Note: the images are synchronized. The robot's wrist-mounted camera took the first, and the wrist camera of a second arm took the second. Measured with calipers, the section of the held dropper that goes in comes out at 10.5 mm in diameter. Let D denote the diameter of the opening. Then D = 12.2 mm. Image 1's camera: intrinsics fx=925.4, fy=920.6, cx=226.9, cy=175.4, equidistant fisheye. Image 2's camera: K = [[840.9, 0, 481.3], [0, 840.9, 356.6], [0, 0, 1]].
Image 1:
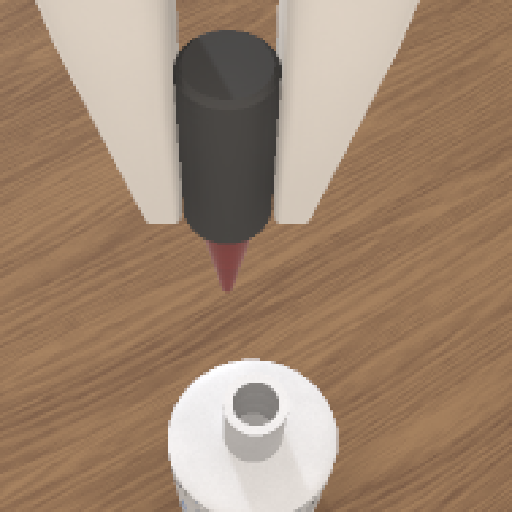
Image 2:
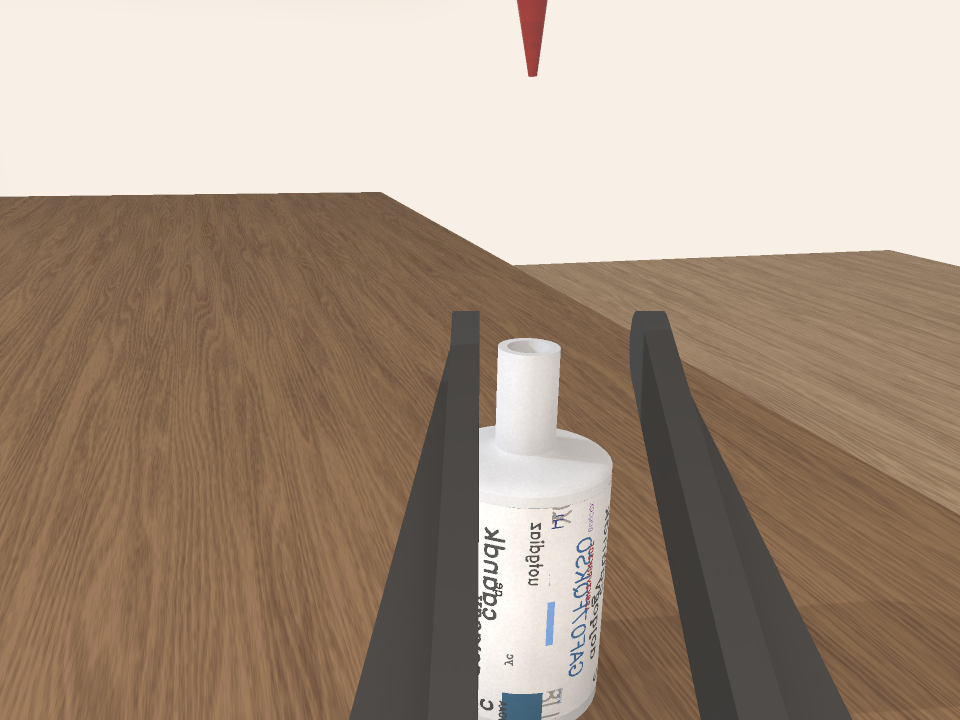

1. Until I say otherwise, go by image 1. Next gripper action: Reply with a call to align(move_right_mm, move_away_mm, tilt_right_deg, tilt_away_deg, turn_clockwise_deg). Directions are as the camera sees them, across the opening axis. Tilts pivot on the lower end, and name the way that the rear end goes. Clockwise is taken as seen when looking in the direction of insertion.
align(7.3, -0.3, 0, -3, 0)
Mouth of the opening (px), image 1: (255, 403)
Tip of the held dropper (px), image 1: (227, 287)
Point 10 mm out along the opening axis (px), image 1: (257, 391)
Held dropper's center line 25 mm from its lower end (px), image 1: (227, 217)
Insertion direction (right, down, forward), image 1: [0.00, 0.53, 0.85]
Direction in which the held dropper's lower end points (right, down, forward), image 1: [0.00, 0.57, 0.82]
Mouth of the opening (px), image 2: (529, 346)
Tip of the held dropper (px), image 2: (532, 76)
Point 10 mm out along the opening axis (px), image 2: (530, 311)
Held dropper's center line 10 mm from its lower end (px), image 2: (532, 32)
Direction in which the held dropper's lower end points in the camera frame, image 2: [0.02, 0.96, 0.29]
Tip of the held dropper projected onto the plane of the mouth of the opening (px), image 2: (521, 354)
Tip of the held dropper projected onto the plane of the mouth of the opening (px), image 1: (227, 401)
